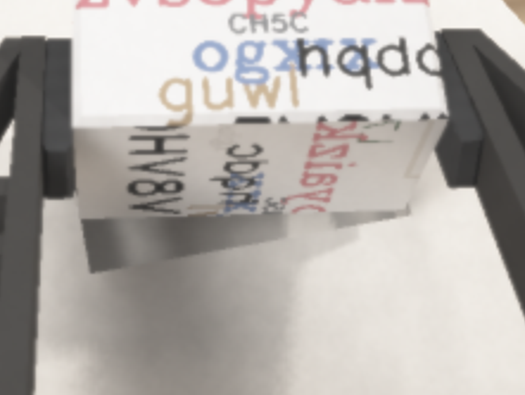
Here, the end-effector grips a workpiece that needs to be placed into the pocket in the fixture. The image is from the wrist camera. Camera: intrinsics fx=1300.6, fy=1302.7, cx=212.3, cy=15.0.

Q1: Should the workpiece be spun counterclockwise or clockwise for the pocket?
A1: Counterclockwise
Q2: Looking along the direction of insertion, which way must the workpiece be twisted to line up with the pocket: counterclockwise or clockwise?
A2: counterclockwise
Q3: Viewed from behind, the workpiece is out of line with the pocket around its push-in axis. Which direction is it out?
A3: Clockwise
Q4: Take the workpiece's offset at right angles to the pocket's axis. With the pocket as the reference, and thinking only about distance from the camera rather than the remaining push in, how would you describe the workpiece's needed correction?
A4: Closer to the camera
